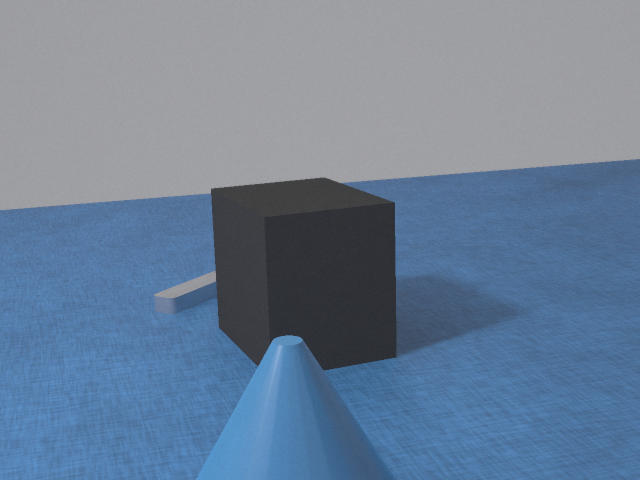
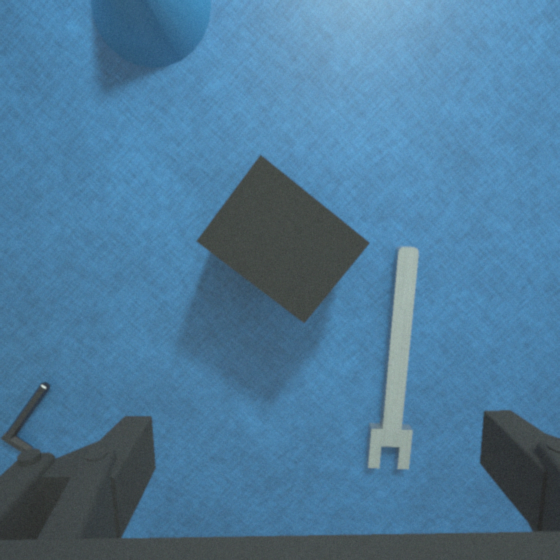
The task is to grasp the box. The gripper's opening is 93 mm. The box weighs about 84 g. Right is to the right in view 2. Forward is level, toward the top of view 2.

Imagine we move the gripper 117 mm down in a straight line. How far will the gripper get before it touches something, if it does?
All the way
